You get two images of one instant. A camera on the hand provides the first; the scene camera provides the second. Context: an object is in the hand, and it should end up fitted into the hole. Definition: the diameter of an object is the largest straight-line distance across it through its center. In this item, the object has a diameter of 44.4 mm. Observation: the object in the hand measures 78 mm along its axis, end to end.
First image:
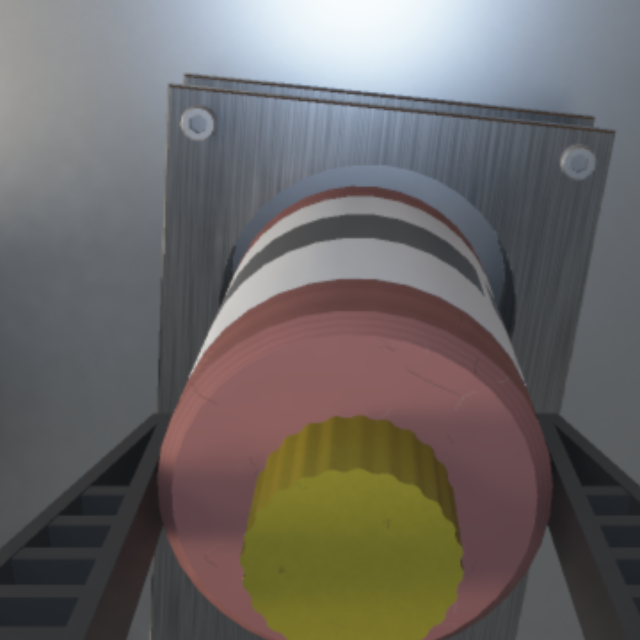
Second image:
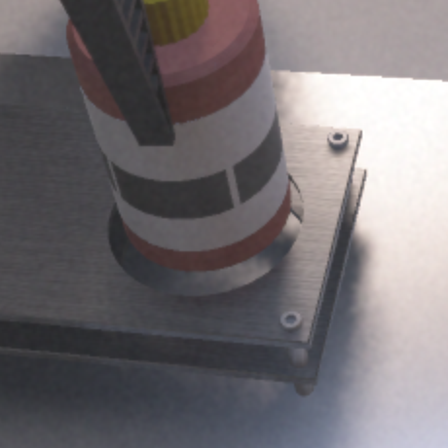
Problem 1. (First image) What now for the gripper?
It's lined up and straight, so slide it straight in.
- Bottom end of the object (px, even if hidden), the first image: [360, 310]
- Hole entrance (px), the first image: [367, 312]
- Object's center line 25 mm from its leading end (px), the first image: [358, 364]
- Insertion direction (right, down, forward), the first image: [0.01, -0.36, 0.93]
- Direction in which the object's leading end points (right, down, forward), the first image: [0.02, -0.35, 0.94]
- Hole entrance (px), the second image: [205, 218]
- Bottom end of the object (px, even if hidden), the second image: [208, 211]
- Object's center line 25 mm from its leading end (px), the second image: [192, 143]
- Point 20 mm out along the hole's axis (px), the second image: [191, 165]
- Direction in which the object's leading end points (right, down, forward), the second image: [0.08, 0.57, 0.82]
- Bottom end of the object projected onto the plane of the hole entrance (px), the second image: [209, 214]
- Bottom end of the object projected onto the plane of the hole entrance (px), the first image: [360, 307]

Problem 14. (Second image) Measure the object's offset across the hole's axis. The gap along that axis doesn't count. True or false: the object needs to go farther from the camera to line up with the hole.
False

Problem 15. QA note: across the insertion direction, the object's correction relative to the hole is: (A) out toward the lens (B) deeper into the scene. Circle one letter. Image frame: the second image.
A

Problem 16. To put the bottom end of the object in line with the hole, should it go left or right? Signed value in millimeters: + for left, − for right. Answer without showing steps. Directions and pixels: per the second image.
1

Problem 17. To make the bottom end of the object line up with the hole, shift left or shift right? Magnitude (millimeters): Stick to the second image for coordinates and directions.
1 mm left
